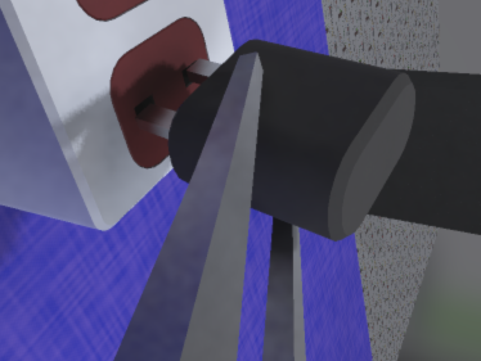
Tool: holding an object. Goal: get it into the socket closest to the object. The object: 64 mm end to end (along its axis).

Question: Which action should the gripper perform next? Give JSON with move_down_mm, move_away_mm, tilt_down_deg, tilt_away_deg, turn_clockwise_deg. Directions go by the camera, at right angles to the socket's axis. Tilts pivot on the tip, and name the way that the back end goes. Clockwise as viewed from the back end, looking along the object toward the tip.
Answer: {"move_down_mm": -0.2, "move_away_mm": 2.6, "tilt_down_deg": -9, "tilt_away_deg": 1, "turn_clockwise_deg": 9}

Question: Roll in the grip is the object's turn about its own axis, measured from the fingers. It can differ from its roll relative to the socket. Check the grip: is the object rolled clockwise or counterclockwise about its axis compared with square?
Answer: Counterclockwise
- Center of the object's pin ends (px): [169, 91]
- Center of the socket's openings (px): [169, 90]
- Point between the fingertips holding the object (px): [270, 119]
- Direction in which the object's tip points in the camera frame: [-0.85, -0.27, 0.44]
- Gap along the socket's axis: 1.9 mm
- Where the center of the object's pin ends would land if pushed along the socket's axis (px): [163, 91]
